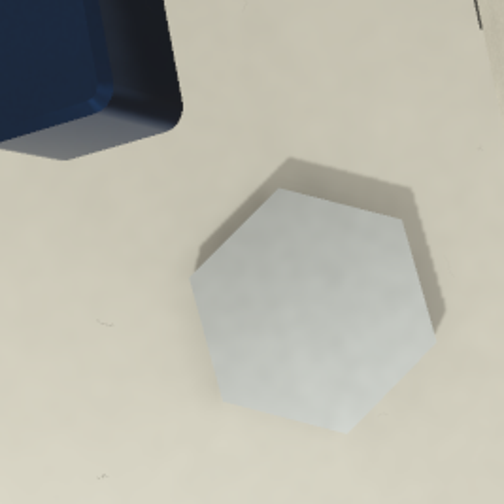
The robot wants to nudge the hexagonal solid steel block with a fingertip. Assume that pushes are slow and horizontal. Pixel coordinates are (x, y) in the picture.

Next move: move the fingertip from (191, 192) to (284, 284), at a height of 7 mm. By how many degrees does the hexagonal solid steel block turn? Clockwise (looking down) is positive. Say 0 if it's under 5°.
0
